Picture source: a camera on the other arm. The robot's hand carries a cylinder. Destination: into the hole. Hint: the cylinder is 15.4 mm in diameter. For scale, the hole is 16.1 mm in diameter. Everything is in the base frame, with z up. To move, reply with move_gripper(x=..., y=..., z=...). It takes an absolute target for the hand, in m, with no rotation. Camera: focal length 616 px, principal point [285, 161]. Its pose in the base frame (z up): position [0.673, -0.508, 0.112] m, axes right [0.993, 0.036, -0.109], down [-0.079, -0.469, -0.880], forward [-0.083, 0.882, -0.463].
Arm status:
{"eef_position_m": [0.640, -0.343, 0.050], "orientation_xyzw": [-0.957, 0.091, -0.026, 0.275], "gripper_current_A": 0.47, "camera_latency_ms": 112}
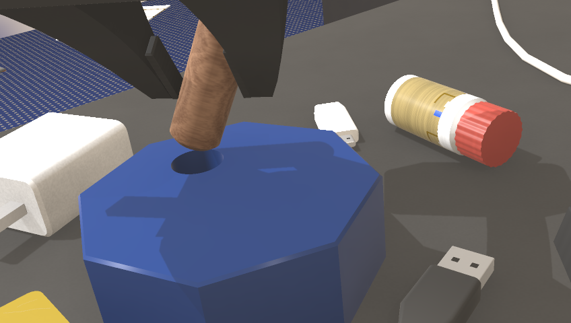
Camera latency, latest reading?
112 ms
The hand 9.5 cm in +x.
move_gripper(x=0.735, y=-0.343, z=0.050)
